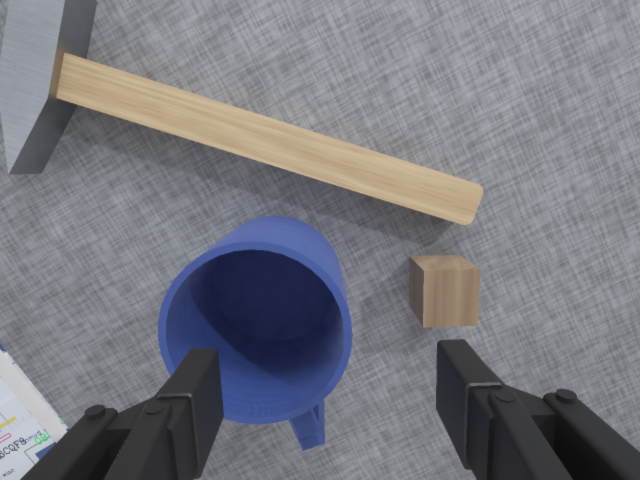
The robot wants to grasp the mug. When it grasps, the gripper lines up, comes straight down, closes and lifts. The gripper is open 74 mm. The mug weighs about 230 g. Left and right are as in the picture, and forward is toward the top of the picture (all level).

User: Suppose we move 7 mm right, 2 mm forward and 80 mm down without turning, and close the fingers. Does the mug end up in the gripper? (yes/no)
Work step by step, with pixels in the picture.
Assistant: Open fingertips: (270, 300) and (408, 295)
Their height above the table: 46 mm
Way in: clear.
The fingers overlap it by 40 mm from their tips.
Width at the pads: 6 mm
Once gripped, the pads press on it about 5° from head-on.
Weight: about 230 g
Center of mass: (273, 308), 40 mm horizontally from the middle of where it's gripped
The pads can hold that.
Answer: yes
